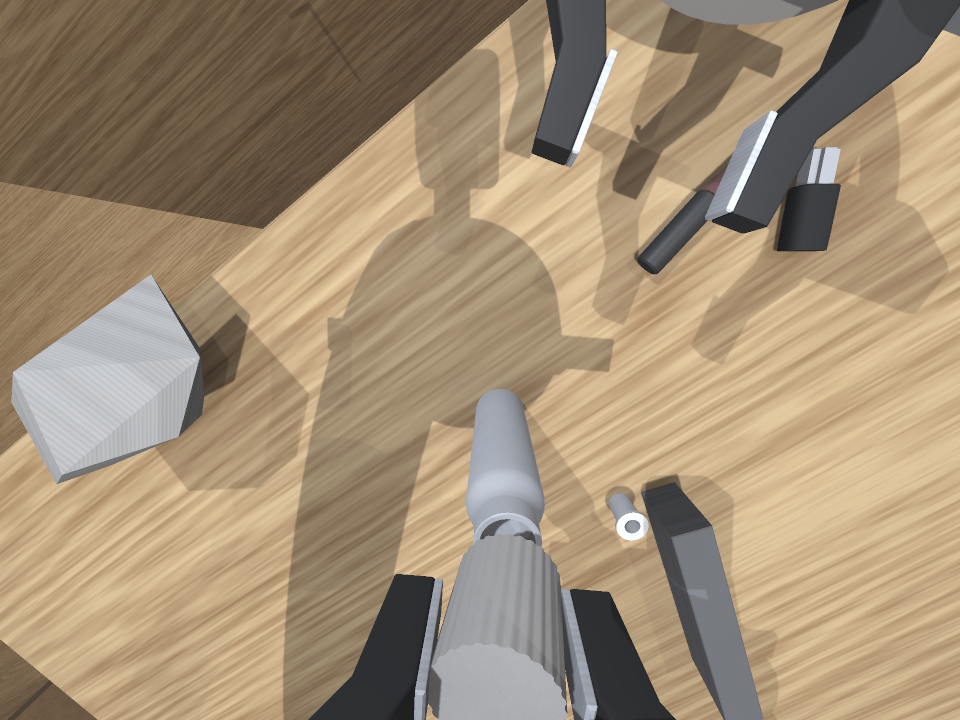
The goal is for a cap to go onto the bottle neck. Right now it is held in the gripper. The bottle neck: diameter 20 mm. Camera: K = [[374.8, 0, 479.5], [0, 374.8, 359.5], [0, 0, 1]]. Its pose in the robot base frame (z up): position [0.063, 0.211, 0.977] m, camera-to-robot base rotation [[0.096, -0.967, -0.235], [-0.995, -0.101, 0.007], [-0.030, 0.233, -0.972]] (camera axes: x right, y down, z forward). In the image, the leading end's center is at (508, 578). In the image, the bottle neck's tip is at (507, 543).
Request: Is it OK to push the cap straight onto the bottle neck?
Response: No. Tilt the cap's back end 7.8° to the right, pivoting on its leading end. Shift the cap 1 mm nearer to the camera. Then slide it straight on.
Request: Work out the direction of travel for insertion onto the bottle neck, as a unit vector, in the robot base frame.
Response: [0.00, 0.00, -1.00]
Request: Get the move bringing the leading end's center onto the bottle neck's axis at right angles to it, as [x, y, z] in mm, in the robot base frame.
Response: [1.5, 0.0, 0.0]
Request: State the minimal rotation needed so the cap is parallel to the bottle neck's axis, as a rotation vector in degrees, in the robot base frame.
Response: [8, 0, 0]
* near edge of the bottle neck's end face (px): (505, 514)
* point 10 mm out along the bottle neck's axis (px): (509, 570)
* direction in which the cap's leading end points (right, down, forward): [0.17, -0.21, 0.96]
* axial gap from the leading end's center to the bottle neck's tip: 11 mm
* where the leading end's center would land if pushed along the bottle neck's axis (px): (507, 548)
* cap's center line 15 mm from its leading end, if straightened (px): (511, 631)
